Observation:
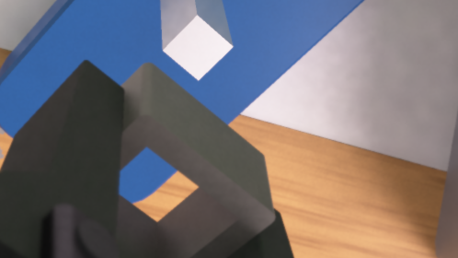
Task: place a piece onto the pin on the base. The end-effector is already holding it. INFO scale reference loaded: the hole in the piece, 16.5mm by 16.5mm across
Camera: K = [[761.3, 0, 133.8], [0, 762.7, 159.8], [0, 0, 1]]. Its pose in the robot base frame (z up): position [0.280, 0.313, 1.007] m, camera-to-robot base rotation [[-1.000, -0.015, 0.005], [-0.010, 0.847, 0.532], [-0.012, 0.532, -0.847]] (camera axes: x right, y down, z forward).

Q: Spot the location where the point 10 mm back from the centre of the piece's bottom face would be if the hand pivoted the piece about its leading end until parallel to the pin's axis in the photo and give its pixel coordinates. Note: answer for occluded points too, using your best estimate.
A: x=154, y=199

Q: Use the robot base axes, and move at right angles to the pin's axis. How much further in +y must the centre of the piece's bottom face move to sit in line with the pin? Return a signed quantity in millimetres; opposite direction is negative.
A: -3

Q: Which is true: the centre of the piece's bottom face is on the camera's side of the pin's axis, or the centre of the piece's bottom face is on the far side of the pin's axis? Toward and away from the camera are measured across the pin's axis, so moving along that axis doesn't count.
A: far side

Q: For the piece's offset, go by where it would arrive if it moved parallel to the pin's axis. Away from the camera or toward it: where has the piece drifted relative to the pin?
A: Away from it

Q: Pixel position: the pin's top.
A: x=197, y=48

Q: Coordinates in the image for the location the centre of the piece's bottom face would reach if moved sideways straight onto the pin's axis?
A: x=211, y=146

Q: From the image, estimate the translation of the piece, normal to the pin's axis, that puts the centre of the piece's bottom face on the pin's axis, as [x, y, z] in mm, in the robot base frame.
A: [-8.5, -2.5, 0.0]

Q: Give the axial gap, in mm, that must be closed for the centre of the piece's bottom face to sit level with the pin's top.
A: 35 mm

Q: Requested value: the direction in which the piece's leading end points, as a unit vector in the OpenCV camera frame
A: [0.04, -0.56, 0.83]

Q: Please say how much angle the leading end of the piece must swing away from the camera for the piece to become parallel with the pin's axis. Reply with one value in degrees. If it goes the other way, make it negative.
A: +2

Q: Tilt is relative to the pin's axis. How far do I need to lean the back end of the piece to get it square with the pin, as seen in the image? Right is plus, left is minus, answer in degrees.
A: 2°

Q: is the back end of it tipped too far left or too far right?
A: left

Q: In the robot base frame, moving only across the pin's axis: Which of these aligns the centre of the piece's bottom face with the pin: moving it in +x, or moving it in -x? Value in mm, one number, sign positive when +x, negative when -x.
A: -8

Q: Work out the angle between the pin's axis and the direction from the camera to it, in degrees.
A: 24

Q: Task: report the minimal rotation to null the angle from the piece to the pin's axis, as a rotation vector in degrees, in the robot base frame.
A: [2, -2, 0]

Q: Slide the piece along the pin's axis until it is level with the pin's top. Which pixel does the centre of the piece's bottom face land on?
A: x=151, y=60

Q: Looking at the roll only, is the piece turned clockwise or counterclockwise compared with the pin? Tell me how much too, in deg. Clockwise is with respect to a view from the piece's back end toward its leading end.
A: 0°

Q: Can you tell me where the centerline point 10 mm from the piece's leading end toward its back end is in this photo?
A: x=152, y=201

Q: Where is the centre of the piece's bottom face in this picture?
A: x=153, y=160
